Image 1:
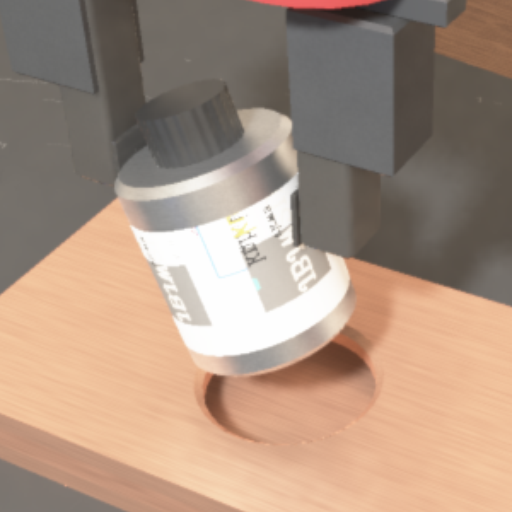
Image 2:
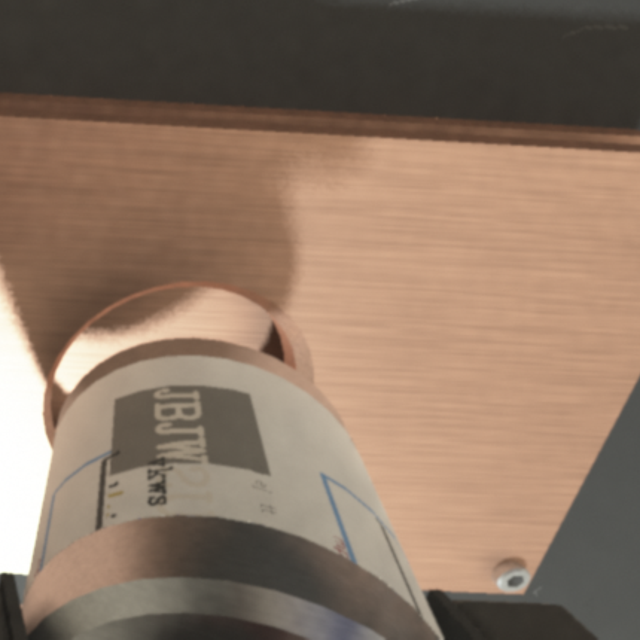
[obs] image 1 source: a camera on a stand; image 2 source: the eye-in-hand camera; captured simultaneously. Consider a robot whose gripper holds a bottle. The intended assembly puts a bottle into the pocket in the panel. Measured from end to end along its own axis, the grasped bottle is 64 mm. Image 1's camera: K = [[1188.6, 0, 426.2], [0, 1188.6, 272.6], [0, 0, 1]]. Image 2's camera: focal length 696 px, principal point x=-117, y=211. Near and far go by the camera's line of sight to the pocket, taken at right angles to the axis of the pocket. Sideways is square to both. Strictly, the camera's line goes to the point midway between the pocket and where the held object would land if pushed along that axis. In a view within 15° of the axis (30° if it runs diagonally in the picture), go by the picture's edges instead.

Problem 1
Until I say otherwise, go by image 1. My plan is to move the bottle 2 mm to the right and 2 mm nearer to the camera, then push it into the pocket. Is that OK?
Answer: No. Tilt the bottle's rear end 15° to the right and 13° nearer to the camera, pivoting on its leading end. Then make that move, and guide it straight in.
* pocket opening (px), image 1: x=289, y=375
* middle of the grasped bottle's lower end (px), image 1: x=276, y=329
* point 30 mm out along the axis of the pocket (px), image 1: x=281, y=285
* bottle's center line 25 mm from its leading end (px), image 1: x=241, y=244
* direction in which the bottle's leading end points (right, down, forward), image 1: [0.29, 0.84, 0.45]
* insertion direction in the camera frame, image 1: [-0.01, 0.78, 0.62]
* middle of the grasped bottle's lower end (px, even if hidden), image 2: x=194, y=453
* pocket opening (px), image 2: x=176, y=401
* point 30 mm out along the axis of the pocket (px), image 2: x=260, y=532
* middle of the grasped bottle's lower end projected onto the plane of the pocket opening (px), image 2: x=161, y=399
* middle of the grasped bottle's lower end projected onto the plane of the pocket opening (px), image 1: x=280, y=371
